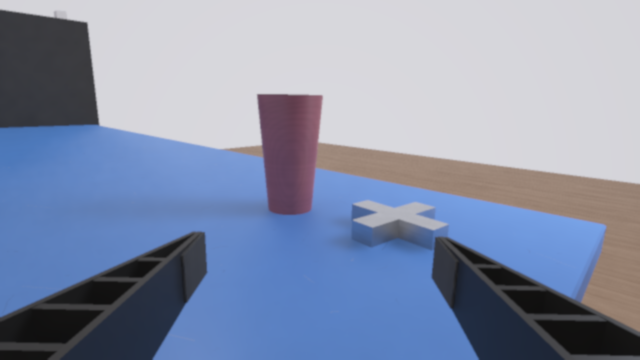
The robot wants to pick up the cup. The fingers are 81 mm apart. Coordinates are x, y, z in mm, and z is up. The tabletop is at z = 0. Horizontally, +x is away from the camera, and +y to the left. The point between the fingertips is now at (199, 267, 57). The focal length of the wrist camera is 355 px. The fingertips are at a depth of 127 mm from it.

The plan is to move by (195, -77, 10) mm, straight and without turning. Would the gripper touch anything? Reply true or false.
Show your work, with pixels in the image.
Path of the gripper's tip: (319, 254) to (407, 152)
Height above the table: 57 mm to 66 mm
Nothing is in the way.
Answer: false
